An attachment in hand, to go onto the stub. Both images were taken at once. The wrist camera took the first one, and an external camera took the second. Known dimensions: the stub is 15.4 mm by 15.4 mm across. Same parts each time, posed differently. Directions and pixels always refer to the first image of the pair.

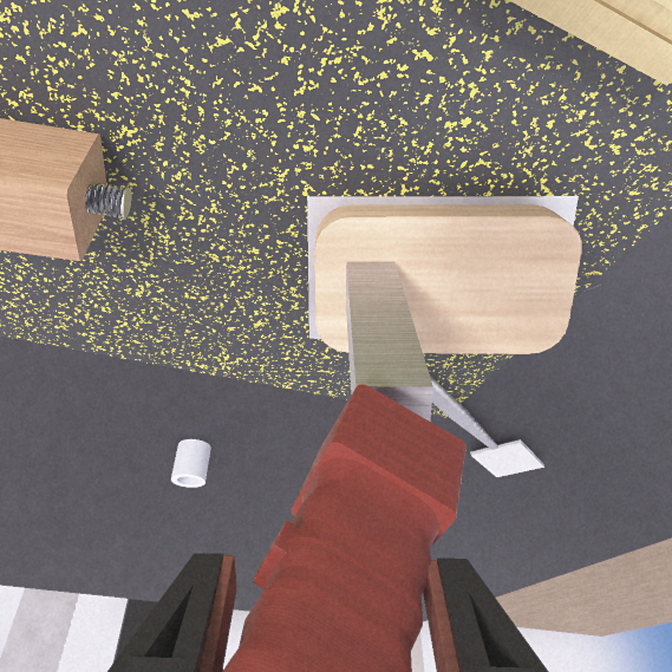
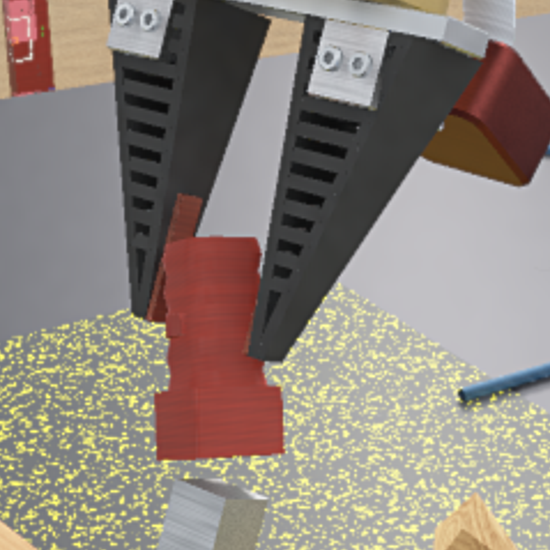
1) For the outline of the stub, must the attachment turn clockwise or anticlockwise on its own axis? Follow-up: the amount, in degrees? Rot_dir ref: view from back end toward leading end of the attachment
Anticlockwise, 23°

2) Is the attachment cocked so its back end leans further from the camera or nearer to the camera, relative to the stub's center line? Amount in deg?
0°

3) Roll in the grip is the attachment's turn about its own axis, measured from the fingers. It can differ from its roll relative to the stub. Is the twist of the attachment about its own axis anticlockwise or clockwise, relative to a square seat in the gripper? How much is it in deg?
Clockwise, 22°

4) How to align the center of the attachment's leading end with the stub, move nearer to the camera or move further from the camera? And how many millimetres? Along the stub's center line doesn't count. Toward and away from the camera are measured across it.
Nearer, 1.2 mm

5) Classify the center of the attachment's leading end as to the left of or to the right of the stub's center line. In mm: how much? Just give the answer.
Left, 1.8 mm
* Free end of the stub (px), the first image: (392, 418)
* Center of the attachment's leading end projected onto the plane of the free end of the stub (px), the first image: (385, 424)
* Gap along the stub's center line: 6.8 mm

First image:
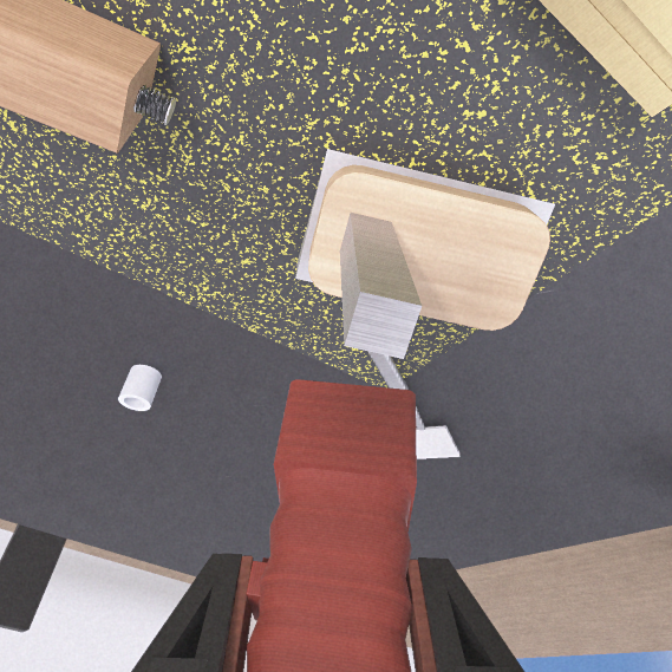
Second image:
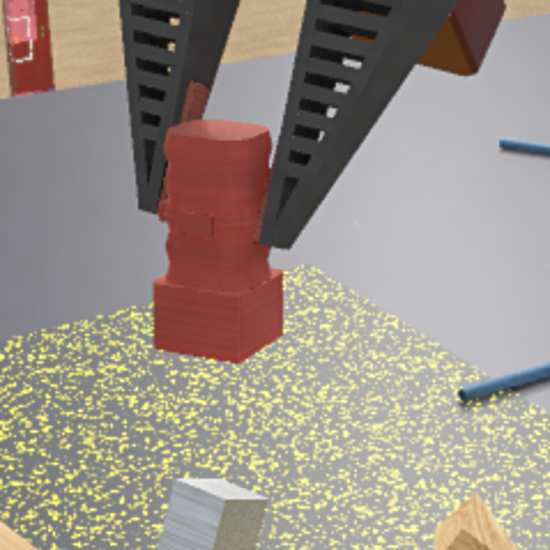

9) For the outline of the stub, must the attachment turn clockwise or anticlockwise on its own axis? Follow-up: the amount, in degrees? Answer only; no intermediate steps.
Clockwise, 14°

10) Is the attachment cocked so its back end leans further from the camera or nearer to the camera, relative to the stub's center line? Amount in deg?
Further, 17°

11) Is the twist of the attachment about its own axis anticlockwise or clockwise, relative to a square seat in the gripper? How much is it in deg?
Anticlockwise, 1°

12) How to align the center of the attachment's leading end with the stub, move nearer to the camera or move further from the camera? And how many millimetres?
Nearer, 1.1 mm

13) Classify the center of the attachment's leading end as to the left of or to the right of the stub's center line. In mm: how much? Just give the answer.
Left, 9.0 mm
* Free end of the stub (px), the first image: (382, 326)
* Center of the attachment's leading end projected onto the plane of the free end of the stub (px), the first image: (346, 334)
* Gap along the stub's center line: 32.1 mm

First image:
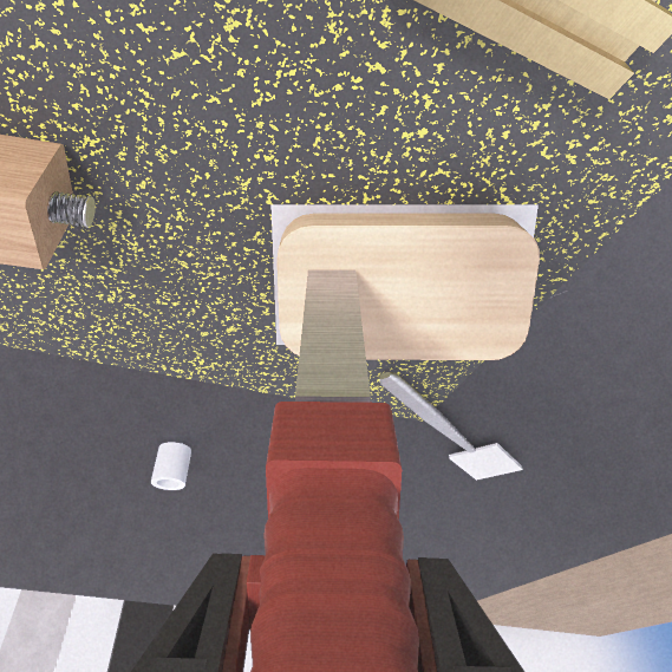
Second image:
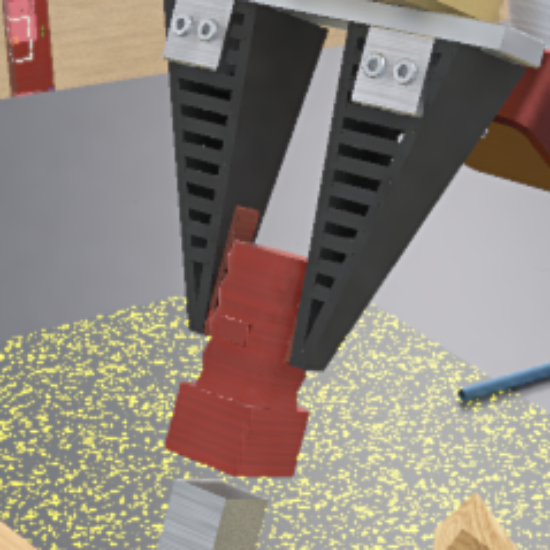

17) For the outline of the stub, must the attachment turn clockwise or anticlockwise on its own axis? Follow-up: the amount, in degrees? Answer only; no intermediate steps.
0°

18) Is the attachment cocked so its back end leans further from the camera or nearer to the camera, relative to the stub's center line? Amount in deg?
0°

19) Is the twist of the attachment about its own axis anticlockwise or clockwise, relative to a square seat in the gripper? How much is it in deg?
0°

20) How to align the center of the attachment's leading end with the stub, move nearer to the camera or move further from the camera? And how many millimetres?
0.0 mm

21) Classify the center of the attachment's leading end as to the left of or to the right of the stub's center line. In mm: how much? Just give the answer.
0.0 mm
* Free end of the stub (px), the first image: (332, 427)
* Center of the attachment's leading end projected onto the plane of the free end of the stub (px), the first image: (332, 427)
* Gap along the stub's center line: 6.1 mm

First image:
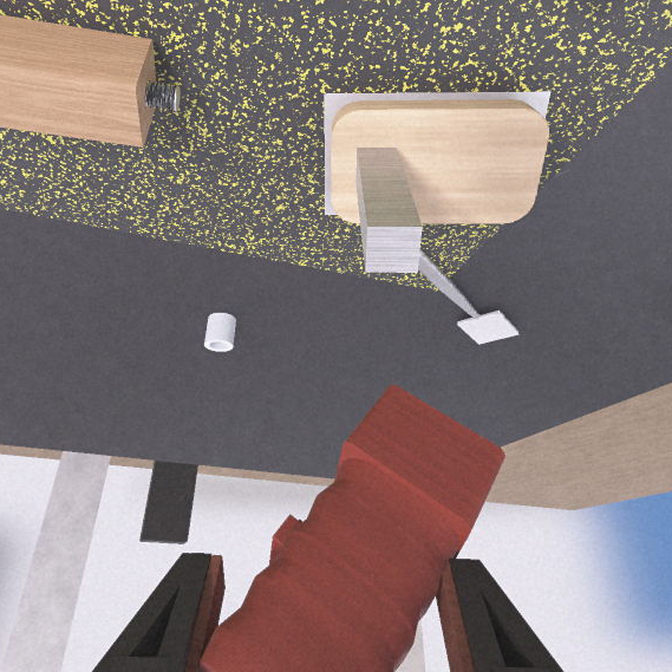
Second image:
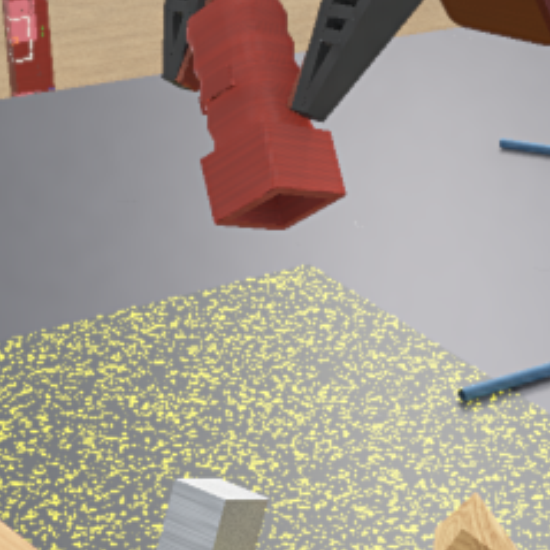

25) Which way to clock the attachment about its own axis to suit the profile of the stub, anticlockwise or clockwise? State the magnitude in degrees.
Anticlockwise, 9°

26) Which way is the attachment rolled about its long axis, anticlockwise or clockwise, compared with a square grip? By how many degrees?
Clockwise, 9°

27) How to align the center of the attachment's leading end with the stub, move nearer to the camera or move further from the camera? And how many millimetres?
Nearer, 5.5 mm
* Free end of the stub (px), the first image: (393, 250)
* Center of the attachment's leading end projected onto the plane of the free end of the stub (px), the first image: (394, 266)
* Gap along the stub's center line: 64.8 mm
